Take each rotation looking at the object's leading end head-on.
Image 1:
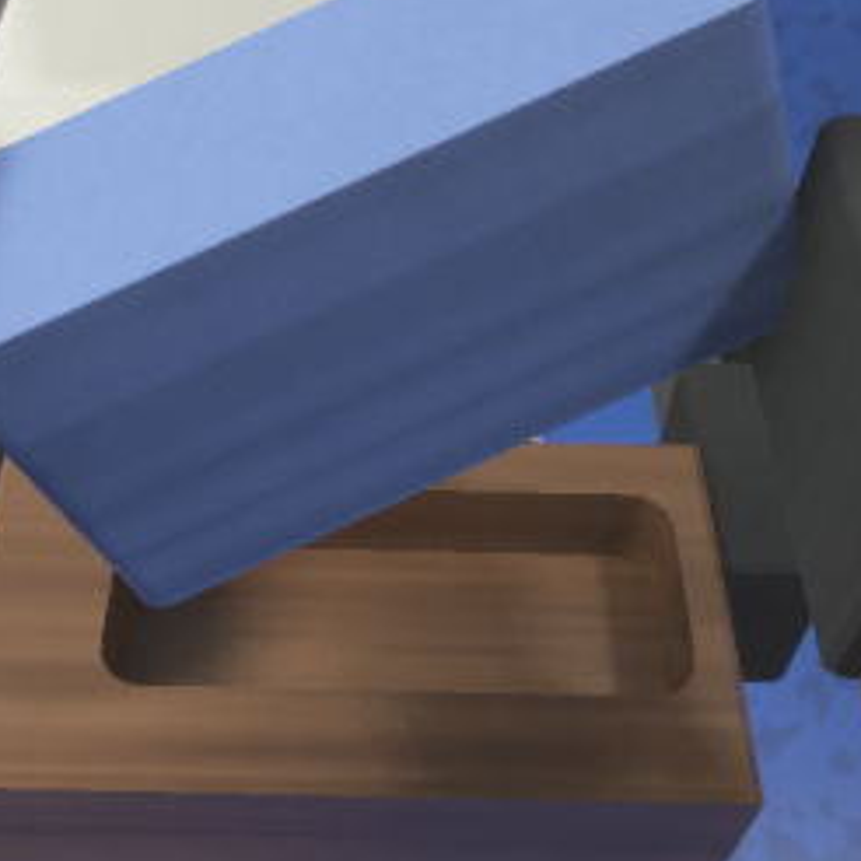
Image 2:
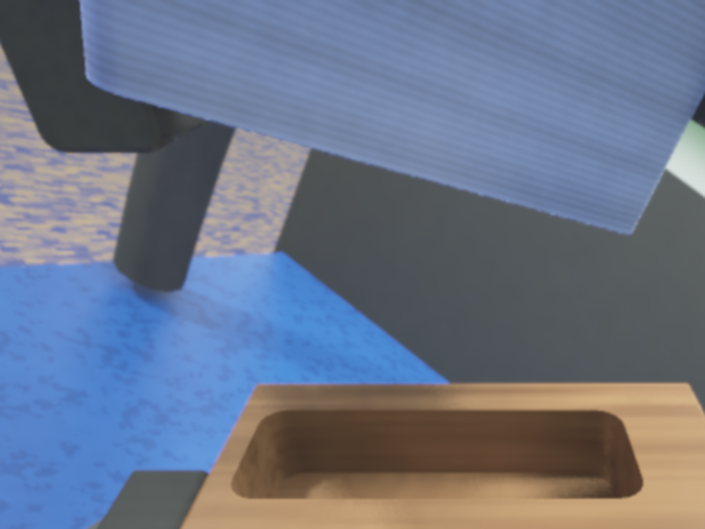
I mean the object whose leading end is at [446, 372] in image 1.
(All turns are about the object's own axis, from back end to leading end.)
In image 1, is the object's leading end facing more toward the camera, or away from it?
away
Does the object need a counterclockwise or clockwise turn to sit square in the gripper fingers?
counterclockwise
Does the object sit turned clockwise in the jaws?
yes
